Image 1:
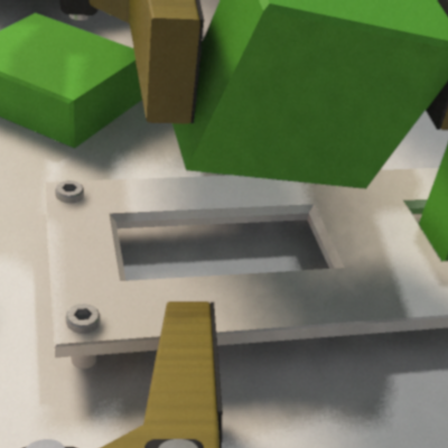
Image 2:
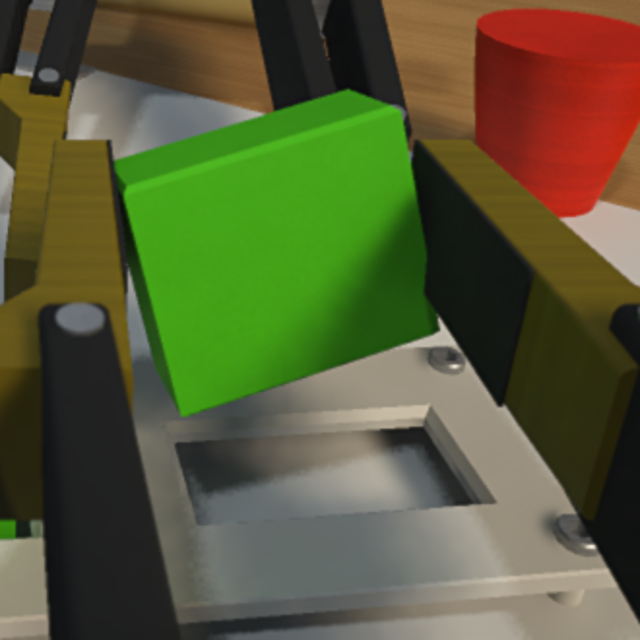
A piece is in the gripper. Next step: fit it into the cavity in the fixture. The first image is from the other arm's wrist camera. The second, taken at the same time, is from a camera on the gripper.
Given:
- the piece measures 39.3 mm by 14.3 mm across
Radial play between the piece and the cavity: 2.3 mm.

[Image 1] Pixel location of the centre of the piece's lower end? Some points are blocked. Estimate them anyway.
(268, 156)
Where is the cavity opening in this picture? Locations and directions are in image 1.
(224, 239)
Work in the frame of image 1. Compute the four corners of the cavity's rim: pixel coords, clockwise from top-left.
(116, 217), (310, 208), (336, 263), (126, 276)
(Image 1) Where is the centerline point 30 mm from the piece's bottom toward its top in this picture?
(344, 28)
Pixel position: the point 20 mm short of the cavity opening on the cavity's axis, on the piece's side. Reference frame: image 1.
(235, 160)
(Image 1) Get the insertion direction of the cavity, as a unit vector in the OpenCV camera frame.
[-0.08, 0.73, 0.68]
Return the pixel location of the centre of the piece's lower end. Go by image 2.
(293, 355)
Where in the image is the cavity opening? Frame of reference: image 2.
(320, 460)
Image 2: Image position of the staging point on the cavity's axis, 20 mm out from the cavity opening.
(335, 357)
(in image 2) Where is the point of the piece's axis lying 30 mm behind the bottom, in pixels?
(251, 169)
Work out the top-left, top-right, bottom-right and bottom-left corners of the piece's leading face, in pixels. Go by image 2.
(163, 374), (388, 300), (432, 335), (186, 416)
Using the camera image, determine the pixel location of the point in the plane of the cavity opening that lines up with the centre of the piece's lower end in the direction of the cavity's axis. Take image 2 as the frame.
(280, 463)
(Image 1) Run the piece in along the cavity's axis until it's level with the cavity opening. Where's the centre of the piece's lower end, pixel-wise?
(254, 238)
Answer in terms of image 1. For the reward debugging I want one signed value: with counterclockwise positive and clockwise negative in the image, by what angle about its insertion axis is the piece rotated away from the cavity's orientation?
5°
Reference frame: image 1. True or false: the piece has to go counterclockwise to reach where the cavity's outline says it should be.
False.
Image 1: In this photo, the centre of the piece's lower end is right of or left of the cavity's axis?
Right
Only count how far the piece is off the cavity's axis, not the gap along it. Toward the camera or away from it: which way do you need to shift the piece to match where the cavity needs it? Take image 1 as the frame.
Toward
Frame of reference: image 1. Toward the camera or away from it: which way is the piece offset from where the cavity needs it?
Away
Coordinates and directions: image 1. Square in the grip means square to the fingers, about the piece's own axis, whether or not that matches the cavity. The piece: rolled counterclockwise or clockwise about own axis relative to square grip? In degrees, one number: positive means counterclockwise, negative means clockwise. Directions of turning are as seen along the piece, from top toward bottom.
9
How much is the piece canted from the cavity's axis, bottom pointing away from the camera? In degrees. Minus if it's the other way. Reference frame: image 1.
5
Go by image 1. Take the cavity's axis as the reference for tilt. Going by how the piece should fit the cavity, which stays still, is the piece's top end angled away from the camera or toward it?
The top end is angled 5 degrees toward the camera.
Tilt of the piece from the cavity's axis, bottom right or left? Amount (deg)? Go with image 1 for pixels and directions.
Left, 17 degrees
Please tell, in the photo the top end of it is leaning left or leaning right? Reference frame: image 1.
right
